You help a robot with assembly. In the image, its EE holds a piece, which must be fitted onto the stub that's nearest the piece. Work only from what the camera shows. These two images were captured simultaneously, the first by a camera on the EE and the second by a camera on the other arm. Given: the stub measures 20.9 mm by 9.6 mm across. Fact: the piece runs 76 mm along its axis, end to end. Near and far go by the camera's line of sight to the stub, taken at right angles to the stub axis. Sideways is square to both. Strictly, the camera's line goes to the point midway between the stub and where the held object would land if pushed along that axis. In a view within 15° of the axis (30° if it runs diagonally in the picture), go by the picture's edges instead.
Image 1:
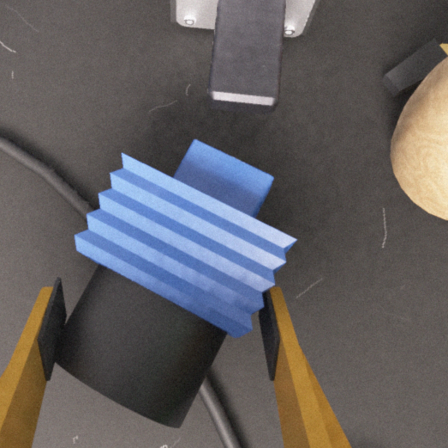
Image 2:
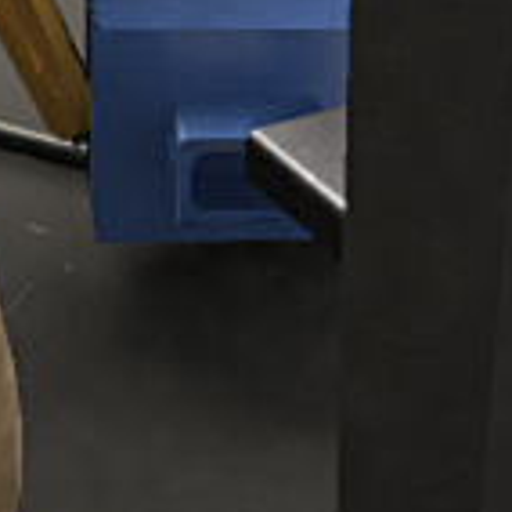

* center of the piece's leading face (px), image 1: (232, 165)
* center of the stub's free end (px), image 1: (241, 107)
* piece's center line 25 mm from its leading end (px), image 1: (195, 235)
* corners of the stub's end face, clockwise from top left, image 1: (212, 99), (273, 105), (269, 115), (210, 108)
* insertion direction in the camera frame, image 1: [0.11, -0.97, 0.23]
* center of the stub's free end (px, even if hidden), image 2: (296, 140)
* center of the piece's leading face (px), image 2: (256, 180)
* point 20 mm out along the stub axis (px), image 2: (236, 92)
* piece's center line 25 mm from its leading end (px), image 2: (237, 120)
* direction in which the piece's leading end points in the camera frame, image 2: [0.19, 0.54, -0.82]
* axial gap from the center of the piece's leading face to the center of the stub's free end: 13.3 mm
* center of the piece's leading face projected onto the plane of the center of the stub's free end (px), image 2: (296, 214)
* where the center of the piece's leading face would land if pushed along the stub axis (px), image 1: (236, 126)

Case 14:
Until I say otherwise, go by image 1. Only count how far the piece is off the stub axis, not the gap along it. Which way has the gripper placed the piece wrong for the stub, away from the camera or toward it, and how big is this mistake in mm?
Away from the camera, 13.6 mm.

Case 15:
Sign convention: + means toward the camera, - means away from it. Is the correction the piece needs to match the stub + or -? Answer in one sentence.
The correction is +.

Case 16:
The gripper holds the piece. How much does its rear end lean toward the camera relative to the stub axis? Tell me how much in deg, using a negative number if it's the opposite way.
-1

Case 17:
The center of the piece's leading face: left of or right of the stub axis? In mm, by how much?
left, 1.0 mm

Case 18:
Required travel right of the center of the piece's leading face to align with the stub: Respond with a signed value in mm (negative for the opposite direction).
1.0

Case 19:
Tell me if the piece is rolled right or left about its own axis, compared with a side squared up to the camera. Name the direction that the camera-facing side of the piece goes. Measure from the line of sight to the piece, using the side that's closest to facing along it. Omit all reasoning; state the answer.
left

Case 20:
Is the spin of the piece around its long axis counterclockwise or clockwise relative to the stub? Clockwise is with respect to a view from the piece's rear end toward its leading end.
counterclockwise

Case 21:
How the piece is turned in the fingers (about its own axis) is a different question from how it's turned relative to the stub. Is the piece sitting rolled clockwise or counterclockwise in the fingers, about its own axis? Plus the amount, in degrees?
counterclockwise, 4°

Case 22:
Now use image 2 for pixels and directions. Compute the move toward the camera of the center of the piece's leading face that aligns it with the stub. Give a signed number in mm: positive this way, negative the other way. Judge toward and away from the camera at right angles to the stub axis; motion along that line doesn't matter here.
9.9

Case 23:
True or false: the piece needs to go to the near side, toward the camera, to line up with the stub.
True

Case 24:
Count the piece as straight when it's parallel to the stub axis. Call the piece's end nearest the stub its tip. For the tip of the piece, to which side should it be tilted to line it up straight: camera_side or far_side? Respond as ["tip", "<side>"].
["tip", "far_side"]
